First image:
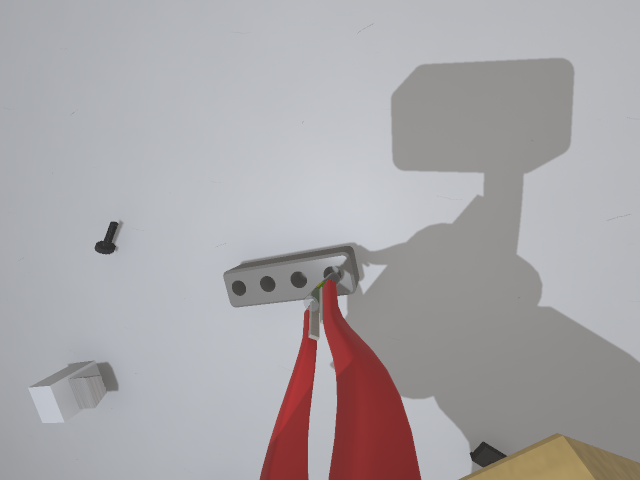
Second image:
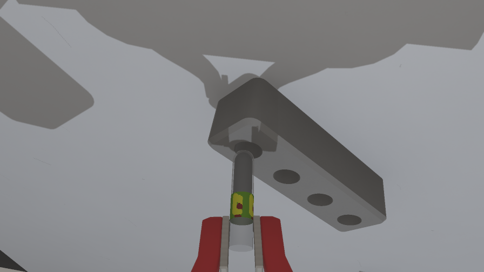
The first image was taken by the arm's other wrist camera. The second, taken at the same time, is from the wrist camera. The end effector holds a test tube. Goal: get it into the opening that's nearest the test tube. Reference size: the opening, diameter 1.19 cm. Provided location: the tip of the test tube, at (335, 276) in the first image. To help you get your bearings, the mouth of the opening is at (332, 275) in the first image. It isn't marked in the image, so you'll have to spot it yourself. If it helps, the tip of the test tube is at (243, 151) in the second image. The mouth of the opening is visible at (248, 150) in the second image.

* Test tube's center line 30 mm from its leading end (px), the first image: (317, 296)
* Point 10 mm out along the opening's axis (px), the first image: (328, 279)
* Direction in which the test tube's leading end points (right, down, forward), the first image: [0.38, -0.21, 0.90]
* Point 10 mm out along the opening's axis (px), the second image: (244, 170)
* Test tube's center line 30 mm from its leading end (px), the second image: (241, 224)
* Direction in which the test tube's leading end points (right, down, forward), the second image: [0.03, -0.84, 0.54]
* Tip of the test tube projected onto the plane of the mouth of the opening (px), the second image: (244, 146)
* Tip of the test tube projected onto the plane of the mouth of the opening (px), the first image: (336, 275)
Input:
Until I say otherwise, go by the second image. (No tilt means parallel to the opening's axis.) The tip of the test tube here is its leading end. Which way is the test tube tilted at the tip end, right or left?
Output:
Left
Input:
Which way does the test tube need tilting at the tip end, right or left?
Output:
Right
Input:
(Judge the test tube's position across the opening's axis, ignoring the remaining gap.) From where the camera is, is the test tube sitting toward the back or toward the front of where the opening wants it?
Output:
front
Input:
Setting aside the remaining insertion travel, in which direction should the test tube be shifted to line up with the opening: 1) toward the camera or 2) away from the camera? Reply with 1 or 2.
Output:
2
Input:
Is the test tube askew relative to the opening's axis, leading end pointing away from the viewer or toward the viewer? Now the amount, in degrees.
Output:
Toward, 4°
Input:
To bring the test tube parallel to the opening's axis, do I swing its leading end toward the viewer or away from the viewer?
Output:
Away
